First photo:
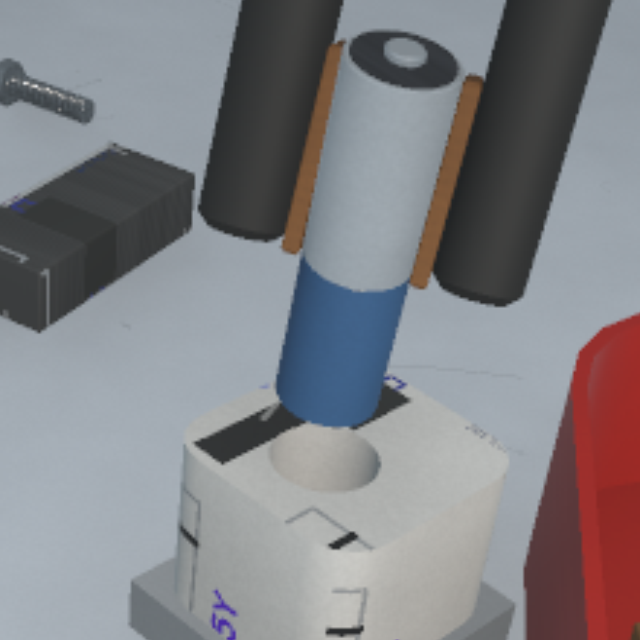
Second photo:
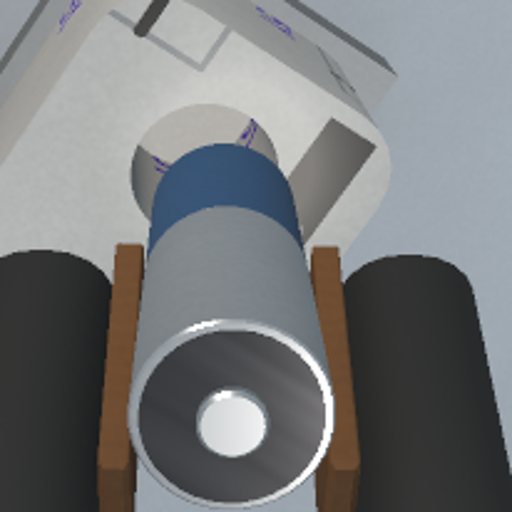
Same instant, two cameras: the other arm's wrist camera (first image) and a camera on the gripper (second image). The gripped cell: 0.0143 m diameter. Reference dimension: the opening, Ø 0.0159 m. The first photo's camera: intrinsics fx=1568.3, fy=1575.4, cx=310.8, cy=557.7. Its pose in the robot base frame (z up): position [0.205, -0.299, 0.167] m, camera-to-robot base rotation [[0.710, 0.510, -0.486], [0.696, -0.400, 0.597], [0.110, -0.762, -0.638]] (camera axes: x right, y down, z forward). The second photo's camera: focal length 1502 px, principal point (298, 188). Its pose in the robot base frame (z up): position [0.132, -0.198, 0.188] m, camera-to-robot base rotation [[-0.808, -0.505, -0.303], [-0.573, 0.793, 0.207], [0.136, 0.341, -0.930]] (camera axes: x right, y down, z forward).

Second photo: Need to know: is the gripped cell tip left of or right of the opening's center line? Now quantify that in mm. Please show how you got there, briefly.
Tip at (223, 211), opening at (205, 174)
Gap along the axis ≈ 10.2 mm
Pushed straight in, it lands at (215, 177)
Its miss has a component of 8.9 px right
Scale that way ≈ 9.39 px/mm
Offset = 8.9 / 9.39 = 0.9 mm
Final answer: 0.9 mm right
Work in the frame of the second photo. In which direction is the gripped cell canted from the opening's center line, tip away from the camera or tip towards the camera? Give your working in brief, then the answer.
Tip at (223, 211)
50 mm back along its center line: (232, 418)
If it were straight, that would be at (288, 465)
The difference has a component of 57.2 px towards the camera
At about 12.63 px/mm, that's 57.2 / 12.63 = 4.5 mm
Its back end leans asin(4.5 / 50) = 5° that way, so its tip points away from the camera
Final answer: Away
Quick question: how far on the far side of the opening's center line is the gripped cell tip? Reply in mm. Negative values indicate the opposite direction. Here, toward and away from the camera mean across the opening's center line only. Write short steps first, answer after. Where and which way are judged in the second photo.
The second photo: tip at (223, 211), opening at (205, 174)
The first photo: tip at (326, 394), opening at (324, 458)
Let g be the gap along the axis, d the offset away from the second photo's camera, and s the offset to the right in the second photo
s ≈ 1.0 mm
In the second photo it looks 4.0 mm out along the axis: 0.34 g + 0.94 d - 0.01 s = 4.0
In the first photo it looks 8.5 mm out along the axis: 0.81 g + 0.58 d - 0.08 s = 8.5
Solving: g = 10.2 mm, d = 0.6 mm
Final answer: 0.6
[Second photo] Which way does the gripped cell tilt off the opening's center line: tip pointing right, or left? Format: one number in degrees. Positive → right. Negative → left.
3
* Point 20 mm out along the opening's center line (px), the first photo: (342, 336)
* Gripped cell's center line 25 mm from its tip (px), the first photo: (361, 241)
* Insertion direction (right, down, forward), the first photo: [-0.11, 0.76, 0.64]
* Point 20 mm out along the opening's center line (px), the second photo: (221, 244)
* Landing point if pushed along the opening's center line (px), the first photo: (317, 455)
